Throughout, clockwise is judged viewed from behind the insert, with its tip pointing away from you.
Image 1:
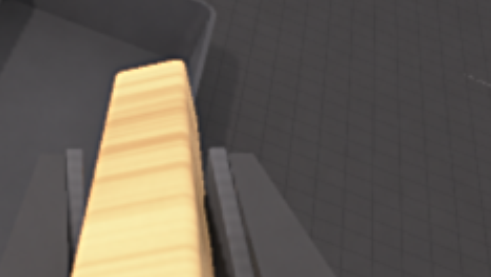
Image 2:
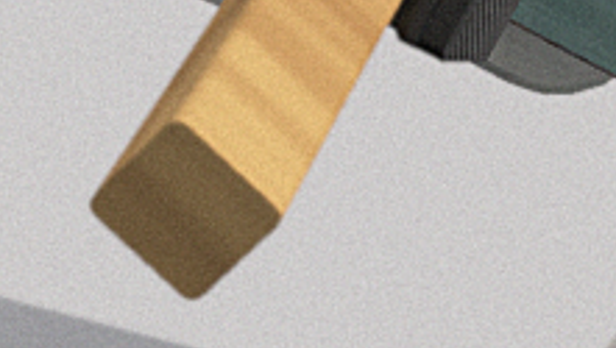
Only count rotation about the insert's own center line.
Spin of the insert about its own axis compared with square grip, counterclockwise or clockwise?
Counterclockwise

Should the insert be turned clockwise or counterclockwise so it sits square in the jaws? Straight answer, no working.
Clockwise
